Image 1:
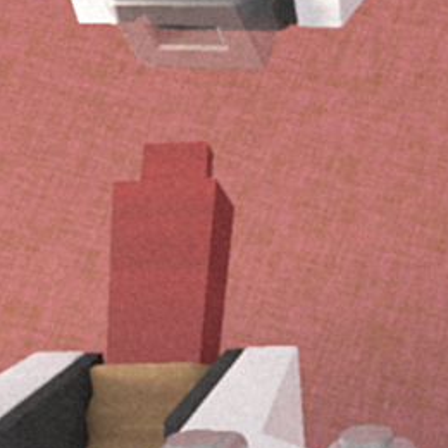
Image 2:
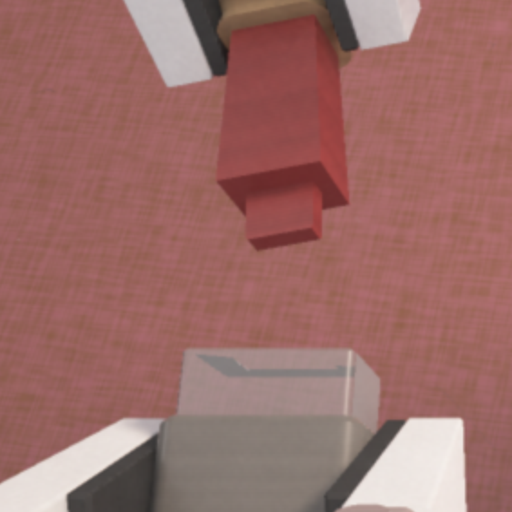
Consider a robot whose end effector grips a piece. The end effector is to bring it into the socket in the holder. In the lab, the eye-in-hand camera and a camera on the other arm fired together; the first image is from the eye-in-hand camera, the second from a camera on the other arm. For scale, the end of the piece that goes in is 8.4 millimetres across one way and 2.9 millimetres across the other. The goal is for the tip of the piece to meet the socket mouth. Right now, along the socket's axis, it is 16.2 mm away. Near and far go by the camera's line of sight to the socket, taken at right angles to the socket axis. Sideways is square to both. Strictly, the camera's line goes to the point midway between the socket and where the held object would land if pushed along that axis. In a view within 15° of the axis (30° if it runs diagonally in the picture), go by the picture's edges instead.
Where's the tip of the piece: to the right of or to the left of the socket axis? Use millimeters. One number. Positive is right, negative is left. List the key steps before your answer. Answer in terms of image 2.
Tip at (283, 239), socket at (286, 363)
Gap along the axis ≈ 16.2 mm
Pushed straight in, it lands at (271, 368)
Its miss has a component of 13.8 px left
Scale that way ≈ 9.05 px/mm
Offset = 13.8 / 9.05 = 1.5 mm
Answer: -1.5

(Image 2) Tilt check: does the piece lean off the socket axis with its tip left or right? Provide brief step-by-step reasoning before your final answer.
Tip at (283, 239)
30 mm back along its center line: (286, 48)
If it were straight, that would be at (304, 19)
The difference has a component of 16.0 px left
At about 8.12 px/mm, that's 16.0 / 8.12 = 2.0 mm
Its back end leans asin(2.0 / 30) = 4° that way, so its tip points right
Answer: Right

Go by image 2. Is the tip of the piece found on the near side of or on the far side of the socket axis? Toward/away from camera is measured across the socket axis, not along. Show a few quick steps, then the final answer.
Image 2: tip at (283, 239), socket at (286, 363)
Image 1: tip at (179, 146), socket at (186, 37)
Let g be the gap along the axis, d the offset away from image 2's camera, and s the offset to the right in image 2
s ≈ -1.5 mm
In image 2 it looks 14.9 mm out along the axis: 0.97 g - 0.25 d = 14.9
In image 1 it looks 3.4 mm across the axis (right is positive): 0.77 d - 0.64 s = 3.4
Solving: g = 16.2 mm, d = 3.2 mm
Answer: Far side

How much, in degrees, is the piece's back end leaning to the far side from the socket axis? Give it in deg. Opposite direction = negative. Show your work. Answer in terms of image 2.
Tip at (283, 239)
30 mm back along its center line: (286, 48)
If it were straight, that would be at (304, 19)
The difference has a component of 25.6 px to the far side
At about 3.89 px/mm, that's 25.6 / 3.89 = 6.6 mm
Its back end leans asin(6.6 / 30) = 13° that way, so its tip points to the near side
Answer: +13

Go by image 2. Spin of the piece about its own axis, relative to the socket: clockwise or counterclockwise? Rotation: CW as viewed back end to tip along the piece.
Clockwise
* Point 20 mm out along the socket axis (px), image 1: (146, 159)
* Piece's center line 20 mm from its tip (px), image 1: (168, 292)
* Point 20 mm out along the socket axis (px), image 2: (300, 201)
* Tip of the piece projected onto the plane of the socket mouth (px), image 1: (210, 50)

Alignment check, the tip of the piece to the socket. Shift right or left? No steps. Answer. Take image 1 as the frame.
Left

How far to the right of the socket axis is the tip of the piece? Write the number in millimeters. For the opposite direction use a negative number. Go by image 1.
+3.4
